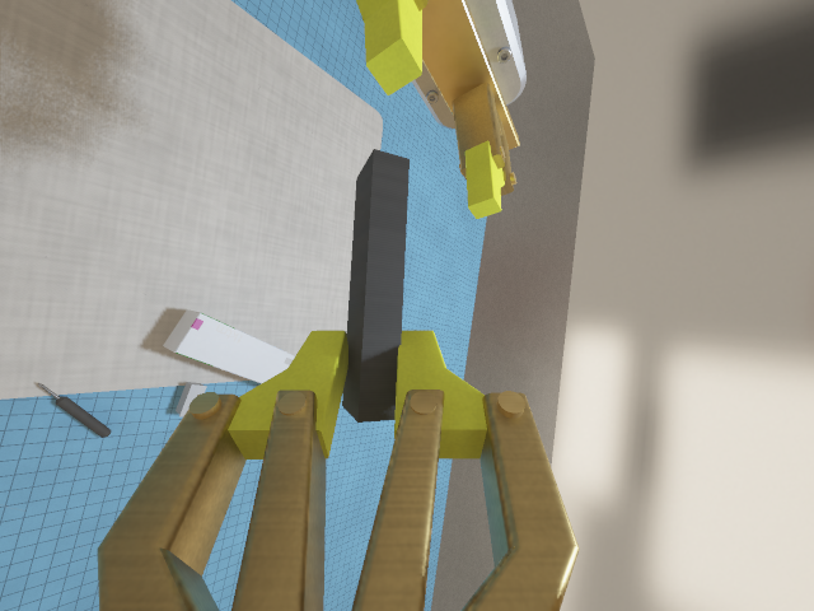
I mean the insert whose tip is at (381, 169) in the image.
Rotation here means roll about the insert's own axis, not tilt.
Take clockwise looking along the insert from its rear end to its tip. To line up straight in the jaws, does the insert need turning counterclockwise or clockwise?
Counterclockwise

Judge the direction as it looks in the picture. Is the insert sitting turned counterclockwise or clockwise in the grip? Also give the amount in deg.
Clockwise, 24°
